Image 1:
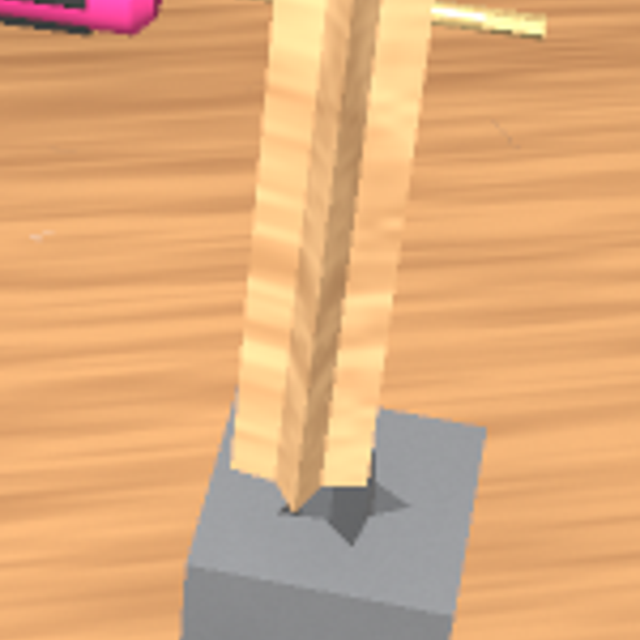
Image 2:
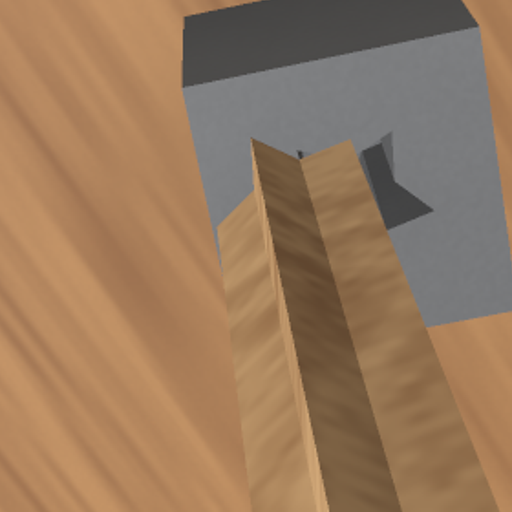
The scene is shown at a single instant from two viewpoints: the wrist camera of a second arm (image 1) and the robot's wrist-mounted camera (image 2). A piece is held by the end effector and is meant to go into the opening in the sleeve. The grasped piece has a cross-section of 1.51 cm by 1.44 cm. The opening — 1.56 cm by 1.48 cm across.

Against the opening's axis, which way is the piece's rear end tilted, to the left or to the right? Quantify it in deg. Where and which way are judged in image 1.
0°
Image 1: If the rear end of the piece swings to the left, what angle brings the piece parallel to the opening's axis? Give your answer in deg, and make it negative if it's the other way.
0
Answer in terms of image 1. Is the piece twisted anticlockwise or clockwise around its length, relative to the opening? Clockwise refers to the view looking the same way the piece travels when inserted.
clockwise
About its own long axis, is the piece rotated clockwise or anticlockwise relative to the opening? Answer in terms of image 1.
clockwise
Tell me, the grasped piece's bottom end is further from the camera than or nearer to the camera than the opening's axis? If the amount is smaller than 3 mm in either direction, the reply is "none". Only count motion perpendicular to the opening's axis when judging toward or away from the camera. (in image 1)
nearer
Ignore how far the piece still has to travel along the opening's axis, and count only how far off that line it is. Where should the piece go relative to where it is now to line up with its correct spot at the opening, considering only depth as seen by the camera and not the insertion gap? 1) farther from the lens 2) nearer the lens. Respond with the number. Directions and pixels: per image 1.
1
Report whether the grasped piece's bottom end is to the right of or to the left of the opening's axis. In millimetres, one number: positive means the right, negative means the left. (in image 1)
-5.0
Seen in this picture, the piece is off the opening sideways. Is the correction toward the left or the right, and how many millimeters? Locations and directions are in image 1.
Toward the right, 5.0 mm
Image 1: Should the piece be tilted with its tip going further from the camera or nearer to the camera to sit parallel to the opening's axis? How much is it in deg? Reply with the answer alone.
2° further
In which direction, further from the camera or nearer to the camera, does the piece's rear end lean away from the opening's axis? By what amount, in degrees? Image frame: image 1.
2° further
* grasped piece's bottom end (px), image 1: [301, 461]
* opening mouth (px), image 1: [341, 493]
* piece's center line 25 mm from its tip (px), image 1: [320, 292]
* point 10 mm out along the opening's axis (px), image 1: [349, 433]
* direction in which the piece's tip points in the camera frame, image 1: [-0.09, 0.79, 0.60]
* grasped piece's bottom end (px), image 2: [297, 204]
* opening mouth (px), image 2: [355, 202]
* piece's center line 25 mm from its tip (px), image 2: [322, 301]
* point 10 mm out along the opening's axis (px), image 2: [364, 236]
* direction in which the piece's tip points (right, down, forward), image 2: [-0.03, -0.43, 0.90]
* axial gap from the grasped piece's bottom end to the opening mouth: 10.2 mm
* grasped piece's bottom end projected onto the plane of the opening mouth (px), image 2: [291, 171]
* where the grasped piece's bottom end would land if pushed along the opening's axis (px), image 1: [294, 522]
